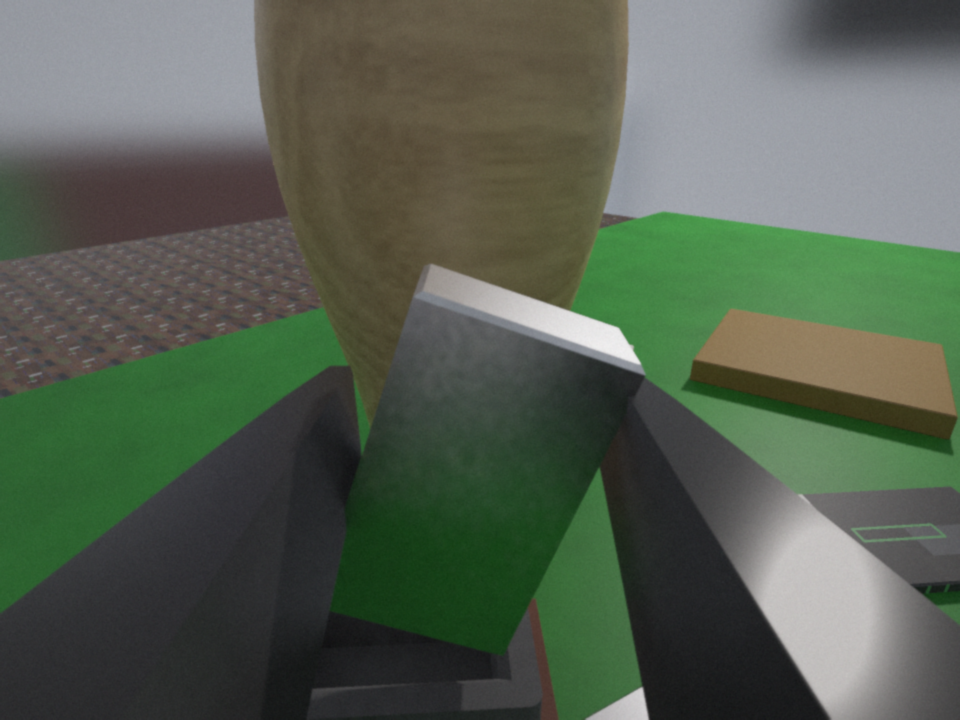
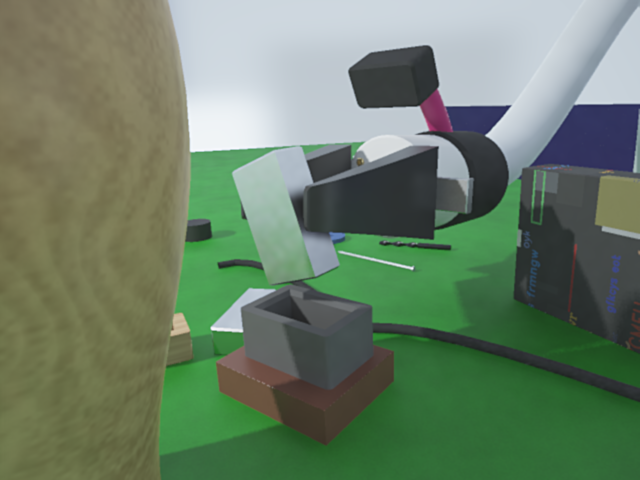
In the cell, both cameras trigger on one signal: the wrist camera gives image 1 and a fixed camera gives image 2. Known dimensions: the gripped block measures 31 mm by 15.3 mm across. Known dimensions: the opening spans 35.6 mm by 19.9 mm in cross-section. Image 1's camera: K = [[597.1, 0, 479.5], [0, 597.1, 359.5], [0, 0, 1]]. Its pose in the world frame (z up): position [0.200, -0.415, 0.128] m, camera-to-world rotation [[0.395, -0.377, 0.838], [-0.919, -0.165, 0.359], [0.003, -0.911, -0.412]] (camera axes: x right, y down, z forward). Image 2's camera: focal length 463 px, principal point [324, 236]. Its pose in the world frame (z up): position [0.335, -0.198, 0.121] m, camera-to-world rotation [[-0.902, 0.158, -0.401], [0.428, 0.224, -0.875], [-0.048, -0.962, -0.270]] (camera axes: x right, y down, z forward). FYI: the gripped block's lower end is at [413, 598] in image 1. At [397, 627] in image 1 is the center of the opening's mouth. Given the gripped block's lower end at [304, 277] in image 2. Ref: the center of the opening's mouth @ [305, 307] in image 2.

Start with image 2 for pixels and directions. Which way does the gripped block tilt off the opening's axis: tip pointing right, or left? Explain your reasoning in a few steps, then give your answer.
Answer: Tip at [304, 277]
50 mm back along its center line: [268, 167]
If it were straight, that would be at [296, 162]
The difference has a component of 29.7 px left
At about 2.39 px/mm, that's 29.7 / 2.39 = 12.4 mm
Its rear end leans asin(12.4 / 50) = 14° that way, so its tip points right
Answer: Right
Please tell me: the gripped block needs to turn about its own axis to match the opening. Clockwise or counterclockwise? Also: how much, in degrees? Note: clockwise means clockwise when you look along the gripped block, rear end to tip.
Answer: Counterclockwise, 4 degrees
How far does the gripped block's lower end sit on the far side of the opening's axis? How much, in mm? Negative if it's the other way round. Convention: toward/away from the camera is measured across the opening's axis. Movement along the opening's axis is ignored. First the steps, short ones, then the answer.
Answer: Image 2: tip at [304, 277], opening at [305, 307]
Image 1: tip at [413, 598], opening at [397, 627]
Let g be the gap along the axis, d the offset away from image 2's camera, and s the offset to the right in image 2
s ≈ 0.2 mm
In image 2 it looks 13.0 mm out along the axis: 0.91 g + 0.41 d = 13.0
In image 1 it looks 4.1 mm out along the axis: 0.67 g - 0.61 d - 0.42 s = 4.1
Solving: g = 11.6 mm, d = 5.9 mm
Answer: 5.9
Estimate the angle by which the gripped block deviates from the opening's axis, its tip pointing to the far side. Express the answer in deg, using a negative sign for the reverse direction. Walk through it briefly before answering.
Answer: If it were straight, the gripped block would be seen about 69° from end-on
It's seen about 83° from end-on
Its rear end leans 83 - 69 = 14° to the far side, so its tip points to the near side
Answer: -14
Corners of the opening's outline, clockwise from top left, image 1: [309, 590], [489, 582], [498, 670], [285, 682]
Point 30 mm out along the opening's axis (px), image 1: [387, 493]
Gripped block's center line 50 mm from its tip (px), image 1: [520, 337]
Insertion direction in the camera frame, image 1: [0.00, 0.91, 0.41]
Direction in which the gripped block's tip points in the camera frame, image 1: [-0.33, 0.87, 0.37]
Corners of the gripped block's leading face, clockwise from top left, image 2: [272, 285], [293, 276], [337, 268], [316, 278]
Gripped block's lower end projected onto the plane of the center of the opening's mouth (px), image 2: [305, 301]
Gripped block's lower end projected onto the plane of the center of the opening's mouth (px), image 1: [416, 647]
